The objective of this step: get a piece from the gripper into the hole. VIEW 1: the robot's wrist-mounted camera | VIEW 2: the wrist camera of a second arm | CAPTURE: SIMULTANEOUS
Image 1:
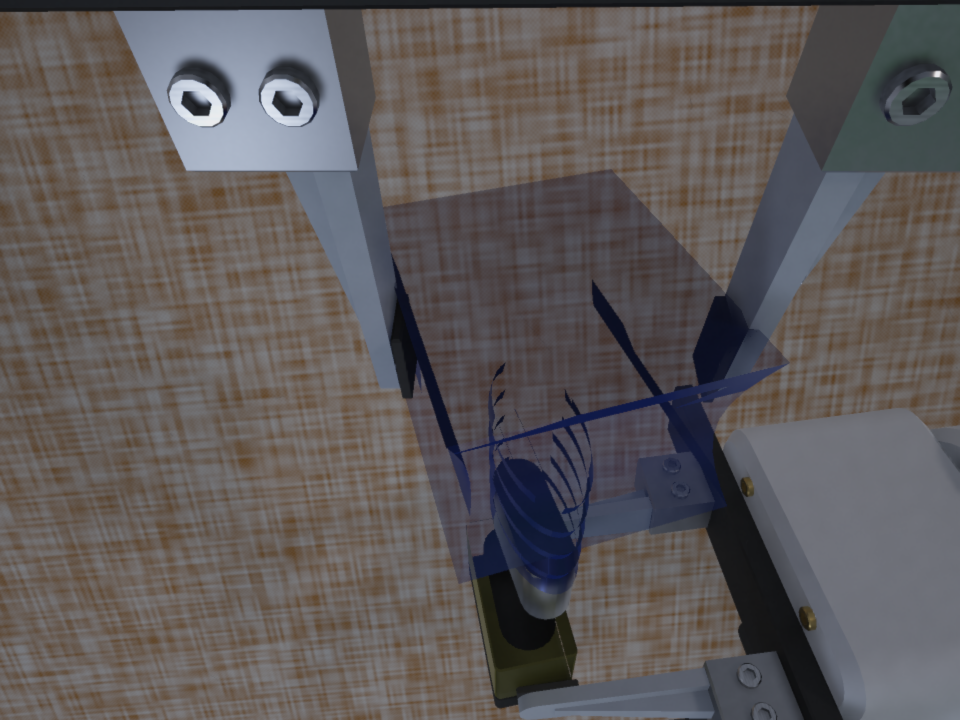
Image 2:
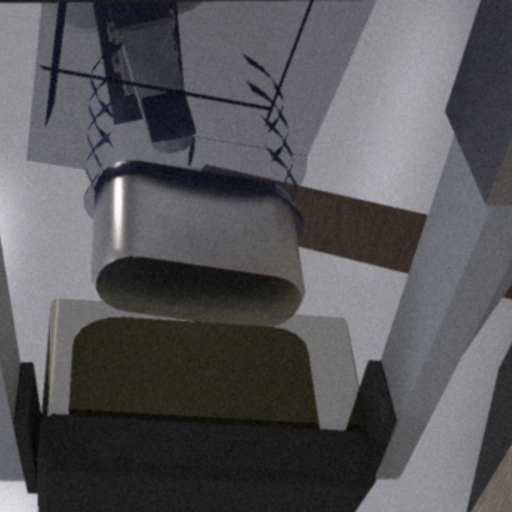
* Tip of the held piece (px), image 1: (529, 559)
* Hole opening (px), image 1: (517, 583)
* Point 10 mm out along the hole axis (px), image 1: (518, 562)
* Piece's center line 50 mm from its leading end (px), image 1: (539, 416)
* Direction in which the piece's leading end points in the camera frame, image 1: [0.02, 0.72, 0.69]
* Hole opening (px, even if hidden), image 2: (190, 354)
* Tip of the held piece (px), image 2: (199, 294)
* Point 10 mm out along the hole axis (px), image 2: (188, 298)
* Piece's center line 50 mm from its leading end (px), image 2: (187, 78)
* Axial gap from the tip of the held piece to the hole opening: 8.1 mm
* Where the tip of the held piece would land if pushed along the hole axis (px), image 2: (202, 340)
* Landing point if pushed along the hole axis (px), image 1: (528, 576)
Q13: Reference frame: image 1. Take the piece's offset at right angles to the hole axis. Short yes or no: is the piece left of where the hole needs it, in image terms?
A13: No
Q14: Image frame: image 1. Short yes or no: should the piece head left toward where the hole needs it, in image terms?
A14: Yes
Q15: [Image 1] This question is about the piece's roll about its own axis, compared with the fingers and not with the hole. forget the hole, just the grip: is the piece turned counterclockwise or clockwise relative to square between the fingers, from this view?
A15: counterclockwise
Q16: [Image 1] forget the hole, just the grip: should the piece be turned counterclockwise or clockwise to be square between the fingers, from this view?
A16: clockwise
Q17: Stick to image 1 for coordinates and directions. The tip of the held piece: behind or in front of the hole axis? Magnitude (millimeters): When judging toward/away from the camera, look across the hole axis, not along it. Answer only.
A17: Behind, 1.8 mm
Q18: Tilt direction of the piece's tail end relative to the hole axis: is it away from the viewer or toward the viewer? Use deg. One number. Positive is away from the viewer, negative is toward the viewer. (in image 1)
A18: 0
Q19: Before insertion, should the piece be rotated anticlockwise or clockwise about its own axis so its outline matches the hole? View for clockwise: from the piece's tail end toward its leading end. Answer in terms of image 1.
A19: Clockwise
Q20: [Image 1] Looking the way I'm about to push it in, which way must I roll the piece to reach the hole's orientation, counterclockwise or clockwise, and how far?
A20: Clockwise, 6°.
